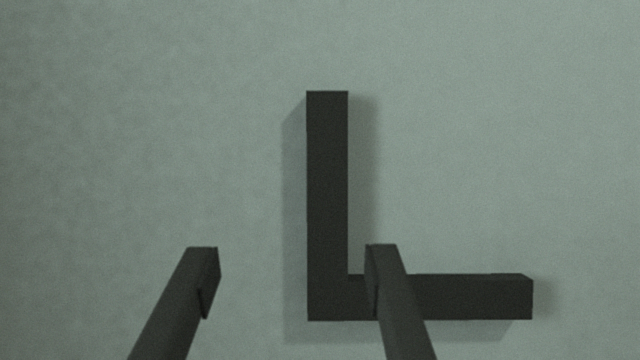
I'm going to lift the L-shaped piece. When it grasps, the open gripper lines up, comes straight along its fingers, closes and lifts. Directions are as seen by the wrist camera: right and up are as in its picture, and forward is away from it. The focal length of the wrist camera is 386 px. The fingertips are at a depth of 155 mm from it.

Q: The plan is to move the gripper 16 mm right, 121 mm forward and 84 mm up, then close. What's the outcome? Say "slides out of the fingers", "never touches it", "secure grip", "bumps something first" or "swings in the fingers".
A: secure grip
